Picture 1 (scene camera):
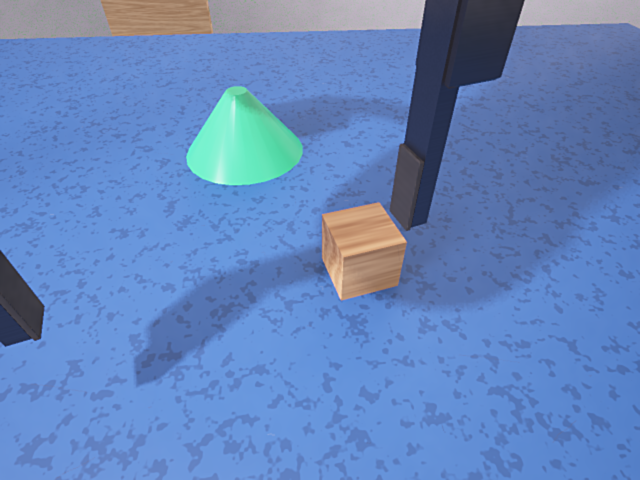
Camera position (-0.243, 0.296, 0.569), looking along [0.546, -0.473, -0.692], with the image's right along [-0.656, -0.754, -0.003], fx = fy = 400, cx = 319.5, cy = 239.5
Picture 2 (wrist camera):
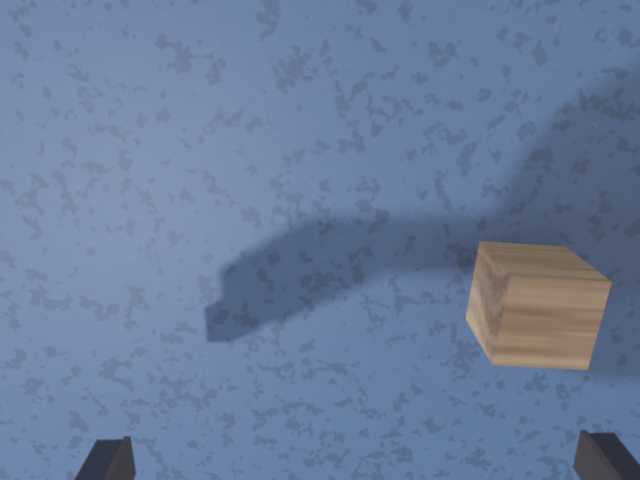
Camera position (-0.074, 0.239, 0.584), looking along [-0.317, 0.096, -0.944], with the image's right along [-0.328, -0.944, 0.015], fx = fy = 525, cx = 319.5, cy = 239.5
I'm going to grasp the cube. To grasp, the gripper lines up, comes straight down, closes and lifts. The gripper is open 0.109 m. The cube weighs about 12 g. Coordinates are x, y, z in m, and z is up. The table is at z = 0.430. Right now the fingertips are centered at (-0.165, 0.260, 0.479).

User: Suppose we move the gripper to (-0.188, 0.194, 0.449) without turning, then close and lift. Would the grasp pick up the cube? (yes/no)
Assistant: no
